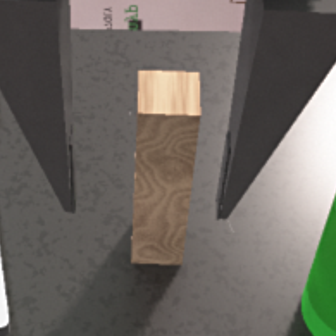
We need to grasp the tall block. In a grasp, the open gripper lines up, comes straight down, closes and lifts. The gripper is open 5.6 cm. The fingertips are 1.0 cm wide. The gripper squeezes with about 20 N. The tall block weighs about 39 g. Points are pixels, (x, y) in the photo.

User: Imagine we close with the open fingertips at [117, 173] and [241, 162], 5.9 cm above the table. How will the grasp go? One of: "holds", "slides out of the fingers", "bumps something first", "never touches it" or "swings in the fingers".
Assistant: holds
